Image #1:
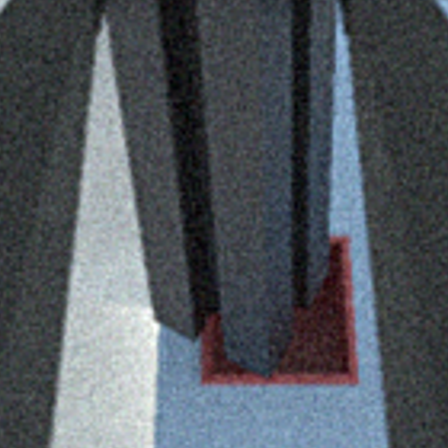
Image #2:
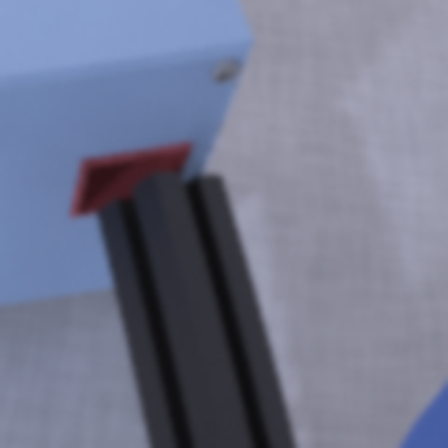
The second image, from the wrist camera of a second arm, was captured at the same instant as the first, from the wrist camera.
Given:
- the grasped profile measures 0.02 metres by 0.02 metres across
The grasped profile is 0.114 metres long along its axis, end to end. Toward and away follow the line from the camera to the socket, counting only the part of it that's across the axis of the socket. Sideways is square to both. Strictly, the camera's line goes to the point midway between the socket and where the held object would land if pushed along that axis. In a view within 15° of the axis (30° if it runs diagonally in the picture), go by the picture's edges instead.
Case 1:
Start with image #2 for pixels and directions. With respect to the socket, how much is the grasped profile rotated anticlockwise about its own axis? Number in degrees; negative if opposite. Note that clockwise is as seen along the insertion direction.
-28.5
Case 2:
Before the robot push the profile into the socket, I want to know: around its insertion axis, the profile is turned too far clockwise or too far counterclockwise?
Too far clockwise
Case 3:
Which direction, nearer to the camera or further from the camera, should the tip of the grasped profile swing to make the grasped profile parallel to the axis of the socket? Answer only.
Further
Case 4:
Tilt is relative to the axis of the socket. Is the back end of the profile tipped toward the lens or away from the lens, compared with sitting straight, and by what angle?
Away from the lens, 6.7°
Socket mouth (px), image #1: x=277, y=305
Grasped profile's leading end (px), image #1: x=241, y=296
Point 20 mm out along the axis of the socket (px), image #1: x=279, y=249
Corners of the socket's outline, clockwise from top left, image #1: x=210, y=241, x=342, y=241, x=350, y=373, x=208, y=373
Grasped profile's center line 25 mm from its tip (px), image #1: x=236, y=205
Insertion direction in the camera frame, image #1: [0.03, 0.64, 0.77]
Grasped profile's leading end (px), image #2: x=159, y=193
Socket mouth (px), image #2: x=130, y=184
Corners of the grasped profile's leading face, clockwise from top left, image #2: x=95, y=211, x=153, y=171, x=222, y=174, x=163, y=213
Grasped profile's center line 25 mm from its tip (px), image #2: x=187, y=302
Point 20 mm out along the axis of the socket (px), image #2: x=153, y=267
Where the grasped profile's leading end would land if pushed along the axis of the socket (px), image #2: x=155, y=180
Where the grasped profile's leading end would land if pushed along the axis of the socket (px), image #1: x=242, y=305
